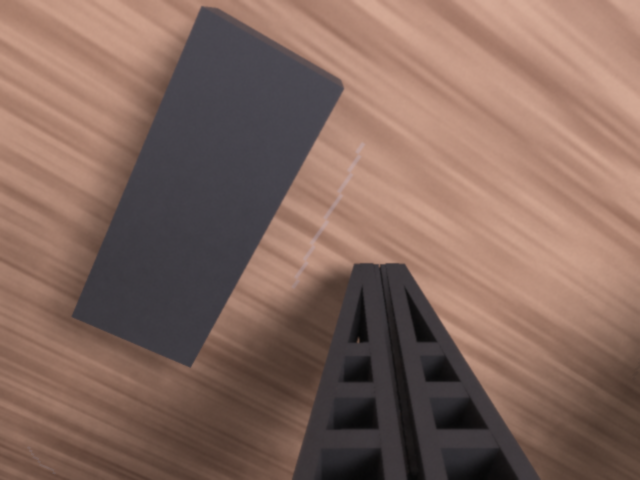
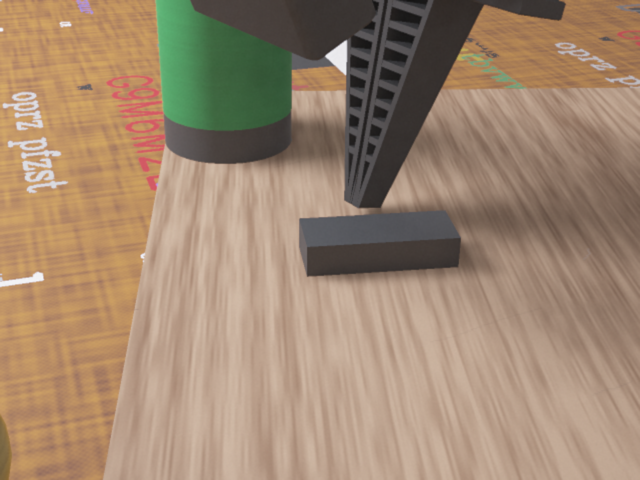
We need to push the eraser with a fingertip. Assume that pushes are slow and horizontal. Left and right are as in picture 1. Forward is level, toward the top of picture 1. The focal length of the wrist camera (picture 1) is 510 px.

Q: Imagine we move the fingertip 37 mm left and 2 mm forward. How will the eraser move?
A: It slides, and turns clockwise by about 30° (seen from above).
